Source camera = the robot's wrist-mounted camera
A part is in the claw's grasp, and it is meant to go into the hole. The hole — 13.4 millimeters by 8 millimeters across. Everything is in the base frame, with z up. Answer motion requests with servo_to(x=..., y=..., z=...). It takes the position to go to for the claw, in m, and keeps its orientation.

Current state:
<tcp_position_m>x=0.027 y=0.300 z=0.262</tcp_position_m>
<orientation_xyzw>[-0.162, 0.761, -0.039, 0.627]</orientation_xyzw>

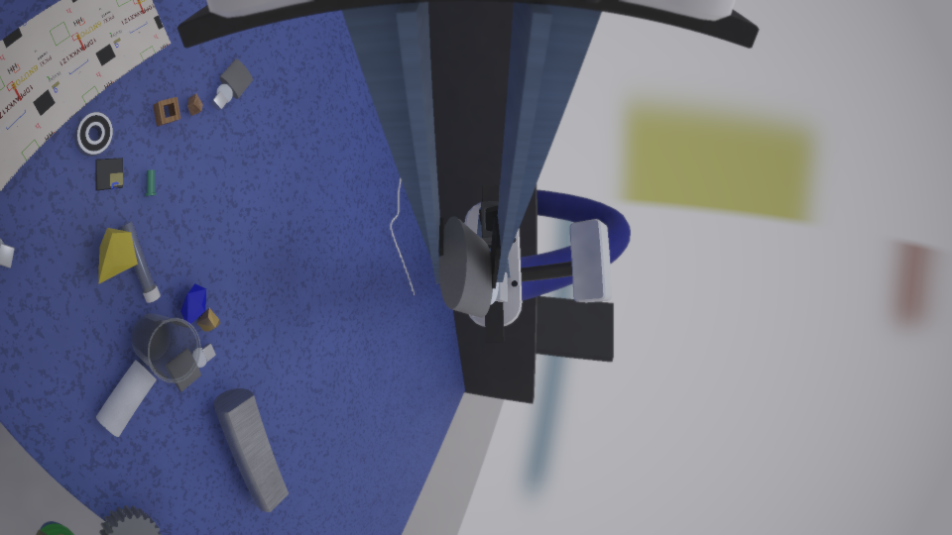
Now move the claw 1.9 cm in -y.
servo_to(x=0.027, y=0.281, z=0.262)
